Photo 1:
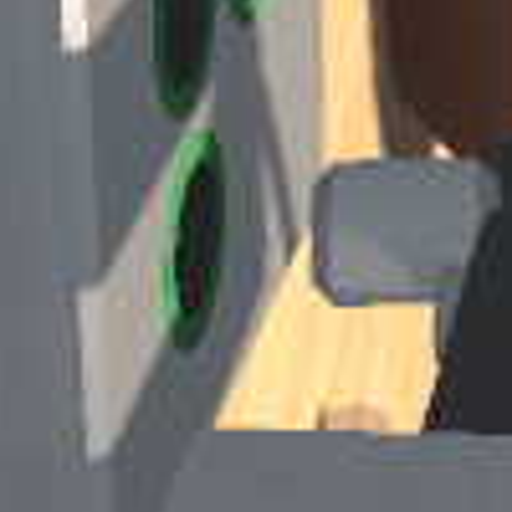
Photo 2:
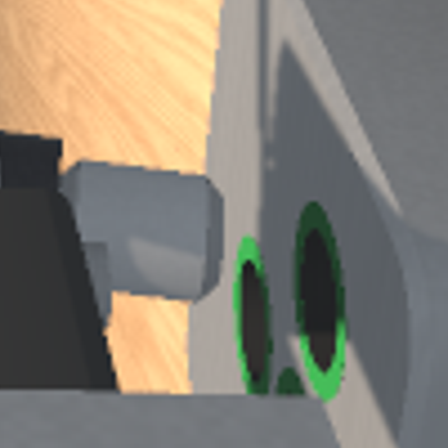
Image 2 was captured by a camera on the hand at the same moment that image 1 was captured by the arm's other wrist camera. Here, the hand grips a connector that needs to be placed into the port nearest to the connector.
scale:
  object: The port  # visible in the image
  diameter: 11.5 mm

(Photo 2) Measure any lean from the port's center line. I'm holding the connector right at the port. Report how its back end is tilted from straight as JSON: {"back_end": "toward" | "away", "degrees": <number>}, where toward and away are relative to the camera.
{"back_end": "away", "degrees": 6}

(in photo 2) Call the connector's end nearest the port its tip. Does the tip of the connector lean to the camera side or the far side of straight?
It leans to the camera side, by 6°.

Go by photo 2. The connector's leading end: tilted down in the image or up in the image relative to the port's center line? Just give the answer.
Down

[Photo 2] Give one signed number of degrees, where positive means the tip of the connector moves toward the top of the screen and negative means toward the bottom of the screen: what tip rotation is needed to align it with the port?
6

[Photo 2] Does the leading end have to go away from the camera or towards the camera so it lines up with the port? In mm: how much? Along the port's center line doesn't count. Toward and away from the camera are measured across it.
2.5 mm towards

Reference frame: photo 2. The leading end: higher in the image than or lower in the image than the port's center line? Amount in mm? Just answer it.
4.5 mm higher
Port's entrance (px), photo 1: (196, 238)
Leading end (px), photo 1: (313, 233)
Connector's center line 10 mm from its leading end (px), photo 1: (445, 229)
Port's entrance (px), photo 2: (318, 299)
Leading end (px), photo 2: (219, 240)
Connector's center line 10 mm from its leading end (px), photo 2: (102, 225)
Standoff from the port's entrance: 7.5 mm
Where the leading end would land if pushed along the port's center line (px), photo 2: (307, 242)
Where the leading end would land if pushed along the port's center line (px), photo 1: (215, 231)
